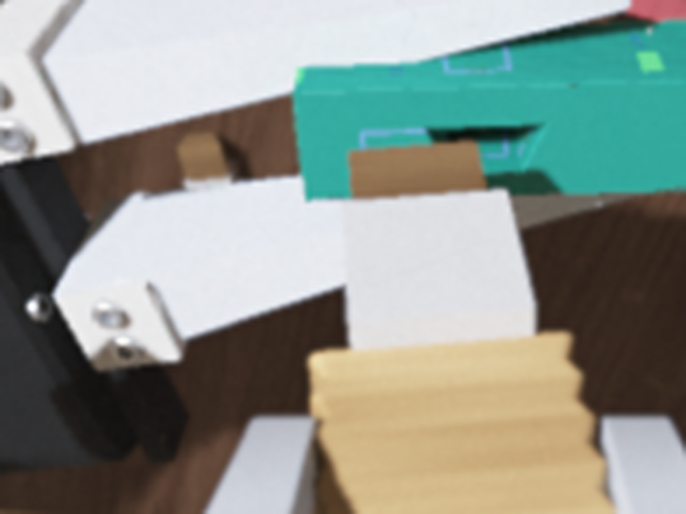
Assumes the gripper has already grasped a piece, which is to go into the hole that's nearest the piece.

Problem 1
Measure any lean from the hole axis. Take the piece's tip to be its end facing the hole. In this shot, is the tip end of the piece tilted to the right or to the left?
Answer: It's tilted to the left.
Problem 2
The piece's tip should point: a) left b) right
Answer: b
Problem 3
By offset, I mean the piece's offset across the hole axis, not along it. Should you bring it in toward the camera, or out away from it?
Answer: Out away from it
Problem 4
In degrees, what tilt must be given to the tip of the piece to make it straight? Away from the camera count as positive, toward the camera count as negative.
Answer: +4°
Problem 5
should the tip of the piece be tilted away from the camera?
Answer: yes
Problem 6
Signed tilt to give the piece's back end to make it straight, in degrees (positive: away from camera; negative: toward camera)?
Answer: -4°
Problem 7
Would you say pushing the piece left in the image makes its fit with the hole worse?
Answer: Yes
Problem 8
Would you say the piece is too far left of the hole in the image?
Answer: Yes
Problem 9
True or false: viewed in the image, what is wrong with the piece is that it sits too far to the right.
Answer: False
